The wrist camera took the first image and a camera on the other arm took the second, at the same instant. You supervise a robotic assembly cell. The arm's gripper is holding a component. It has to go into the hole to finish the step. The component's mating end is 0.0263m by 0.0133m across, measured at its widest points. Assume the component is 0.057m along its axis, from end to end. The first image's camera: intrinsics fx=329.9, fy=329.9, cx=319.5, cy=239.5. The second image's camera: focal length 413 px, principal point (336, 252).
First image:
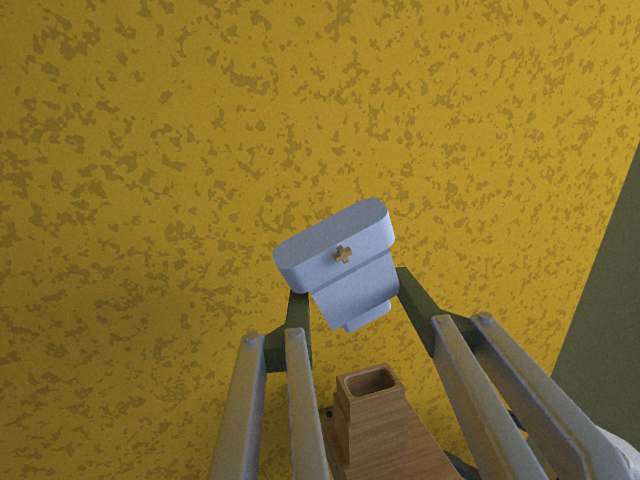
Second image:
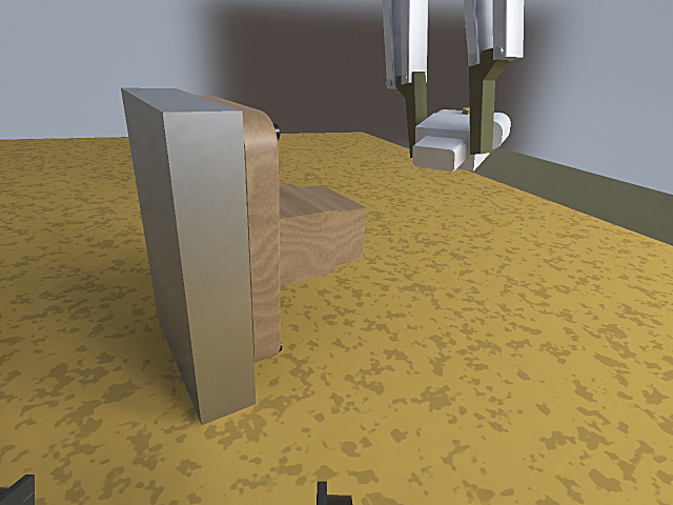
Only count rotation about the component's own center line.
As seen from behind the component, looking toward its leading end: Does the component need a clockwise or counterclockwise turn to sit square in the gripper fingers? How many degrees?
clockwise, 16 degrees
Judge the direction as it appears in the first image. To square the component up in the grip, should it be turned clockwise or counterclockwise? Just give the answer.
clockwise
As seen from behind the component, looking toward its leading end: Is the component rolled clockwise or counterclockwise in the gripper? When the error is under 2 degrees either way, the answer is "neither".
counterclockwise
